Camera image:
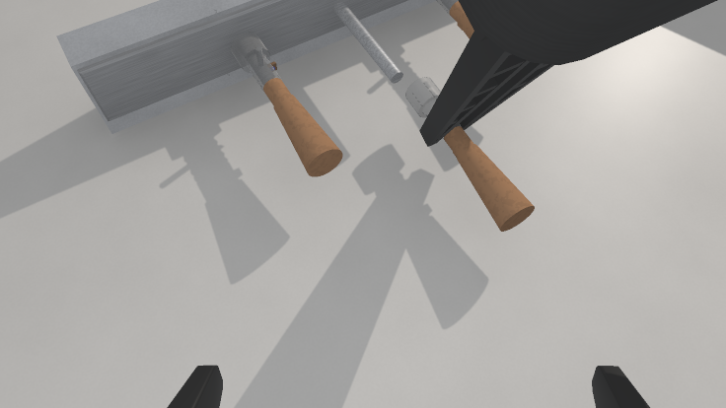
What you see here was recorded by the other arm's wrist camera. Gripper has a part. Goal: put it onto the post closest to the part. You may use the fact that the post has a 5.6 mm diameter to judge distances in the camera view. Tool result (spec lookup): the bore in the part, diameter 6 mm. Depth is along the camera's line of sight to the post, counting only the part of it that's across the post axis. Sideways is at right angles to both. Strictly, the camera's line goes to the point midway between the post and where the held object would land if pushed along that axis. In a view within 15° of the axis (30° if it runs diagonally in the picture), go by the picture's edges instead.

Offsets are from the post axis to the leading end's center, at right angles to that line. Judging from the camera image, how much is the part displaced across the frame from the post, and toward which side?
3.7 mm toward the right
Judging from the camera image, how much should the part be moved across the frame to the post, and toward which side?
3.7 mm toward the left
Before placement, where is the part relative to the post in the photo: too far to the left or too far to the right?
It's too far to the right.
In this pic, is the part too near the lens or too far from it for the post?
Too far
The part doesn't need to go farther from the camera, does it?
No, it doesn't.
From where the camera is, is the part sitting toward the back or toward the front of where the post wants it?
back
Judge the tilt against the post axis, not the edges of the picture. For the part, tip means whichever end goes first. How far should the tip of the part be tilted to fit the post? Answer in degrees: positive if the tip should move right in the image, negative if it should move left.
-2°
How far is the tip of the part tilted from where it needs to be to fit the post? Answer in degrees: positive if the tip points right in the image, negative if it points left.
+2°
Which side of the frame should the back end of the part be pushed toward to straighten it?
Right
